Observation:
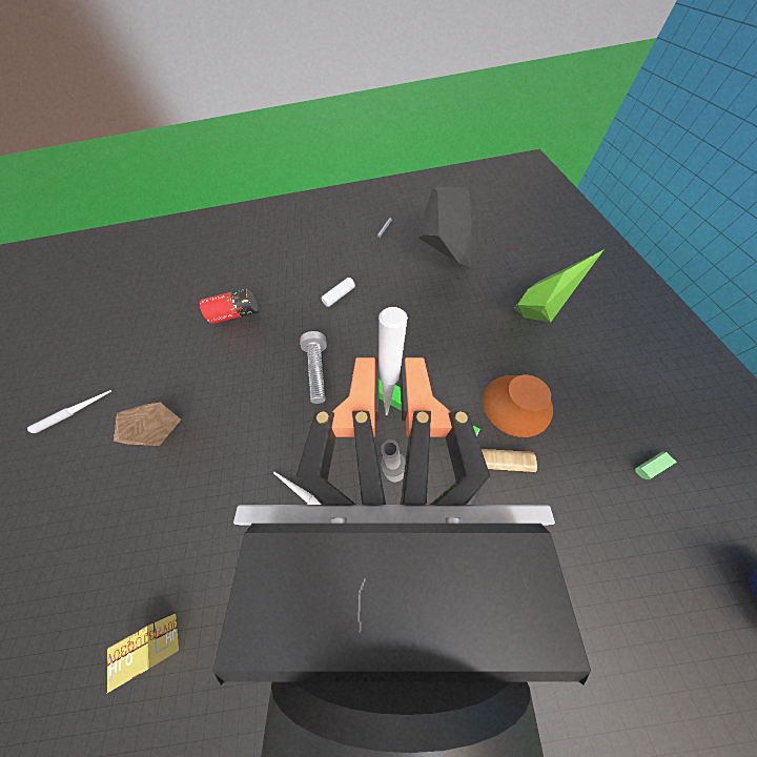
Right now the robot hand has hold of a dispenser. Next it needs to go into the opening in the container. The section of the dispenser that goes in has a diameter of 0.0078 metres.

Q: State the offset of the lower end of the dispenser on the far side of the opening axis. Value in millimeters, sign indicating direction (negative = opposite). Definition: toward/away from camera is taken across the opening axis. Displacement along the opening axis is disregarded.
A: 20.5

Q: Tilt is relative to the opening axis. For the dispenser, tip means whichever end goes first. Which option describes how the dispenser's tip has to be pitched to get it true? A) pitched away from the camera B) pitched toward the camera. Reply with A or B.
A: A

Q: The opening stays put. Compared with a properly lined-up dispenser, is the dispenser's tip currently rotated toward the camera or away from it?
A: The tip is rotated 3° toward the camera.

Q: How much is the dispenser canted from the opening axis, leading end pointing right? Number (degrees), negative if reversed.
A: -5

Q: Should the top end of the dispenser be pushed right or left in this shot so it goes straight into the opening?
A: Left.
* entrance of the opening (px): (390, 448)
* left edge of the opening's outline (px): (383, 450)
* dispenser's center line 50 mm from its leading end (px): (389, 373)
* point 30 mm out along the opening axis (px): (387, 436)
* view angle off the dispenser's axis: 23°
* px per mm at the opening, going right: 1.6
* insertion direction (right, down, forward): [0.09, 0.46, 0.88]
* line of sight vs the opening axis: 12°
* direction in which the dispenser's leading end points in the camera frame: [0.00, 0.51, 0.86]

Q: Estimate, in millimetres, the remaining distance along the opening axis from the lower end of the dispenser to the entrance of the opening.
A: Unclear when looking along the axis: about 1 to 19 mm. A side view would help.
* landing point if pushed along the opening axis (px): (387, 418)
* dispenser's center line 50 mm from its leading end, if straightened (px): (380, 379)
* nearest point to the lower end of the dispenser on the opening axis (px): (389, 446)
